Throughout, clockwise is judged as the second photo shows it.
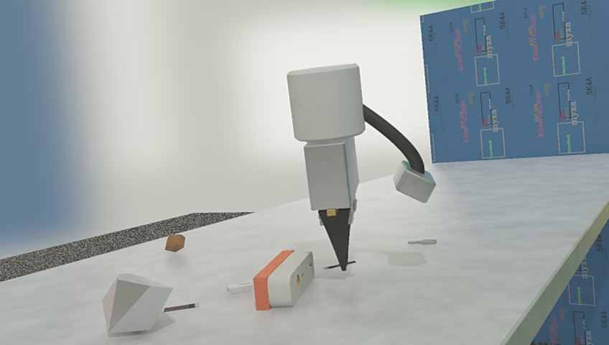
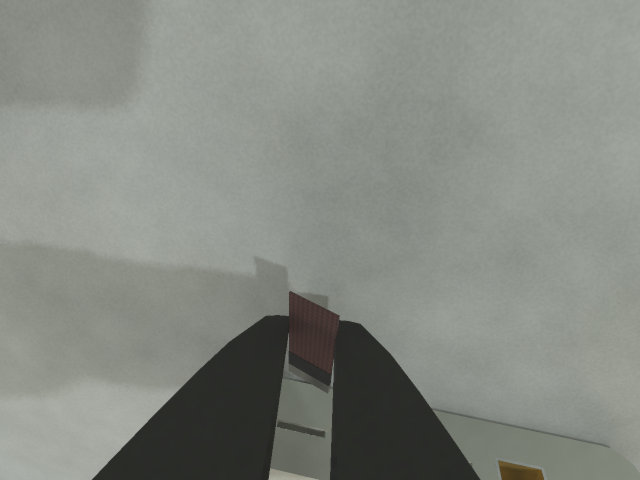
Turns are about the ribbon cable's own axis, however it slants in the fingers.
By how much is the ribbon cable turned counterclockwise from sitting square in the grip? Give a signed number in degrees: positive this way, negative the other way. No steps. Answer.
-28
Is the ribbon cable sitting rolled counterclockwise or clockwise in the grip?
Clockwise
